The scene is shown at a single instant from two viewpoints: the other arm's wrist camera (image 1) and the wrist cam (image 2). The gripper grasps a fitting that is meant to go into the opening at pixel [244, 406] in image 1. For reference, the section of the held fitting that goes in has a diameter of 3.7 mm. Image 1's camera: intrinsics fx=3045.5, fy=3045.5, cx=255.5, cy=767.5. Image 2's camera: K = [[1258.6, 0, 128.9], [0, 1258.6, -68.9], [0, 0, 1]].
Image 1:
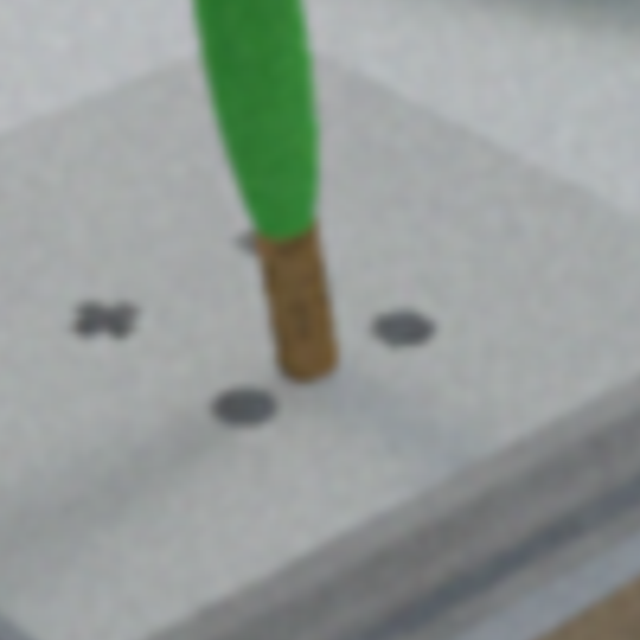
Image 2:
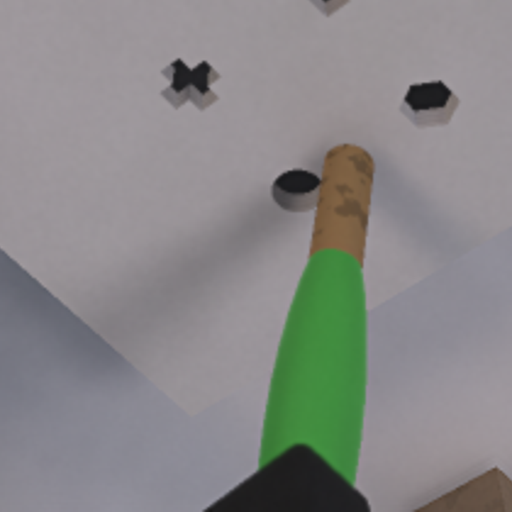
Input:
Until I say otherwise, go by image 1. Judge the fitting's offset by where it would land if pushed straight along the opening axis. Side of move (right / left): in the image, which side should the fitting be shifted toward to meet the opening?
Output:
Left
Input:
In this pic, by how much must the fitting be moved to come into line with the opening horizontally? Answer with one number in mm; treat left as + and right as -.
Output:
+3.7 mm
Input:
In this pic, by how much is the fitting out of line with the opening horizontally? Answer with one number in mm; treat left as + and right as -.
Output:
-3.7 mm
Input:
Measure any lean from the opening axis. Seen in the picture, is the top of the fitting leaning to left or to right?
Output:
left
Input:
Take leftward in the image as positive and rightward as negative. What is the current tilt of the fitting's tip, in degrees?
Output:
-8°
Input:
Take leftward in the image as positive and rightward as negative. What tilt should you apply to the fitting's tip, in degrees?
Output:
8°
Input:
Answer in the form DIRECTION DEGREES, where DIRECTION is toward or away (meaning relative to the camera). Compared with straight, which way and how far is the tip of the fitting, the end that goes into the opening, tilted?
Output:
away 8
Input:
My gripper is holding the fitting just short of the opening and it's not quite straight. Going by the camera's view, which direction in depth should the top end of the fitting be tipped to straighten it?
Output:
Away from the camera
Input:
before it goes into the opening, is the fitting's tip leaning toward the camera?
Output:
no
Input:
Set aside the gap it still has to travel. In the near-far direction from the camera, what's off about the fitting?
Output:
It's too far from the camera.
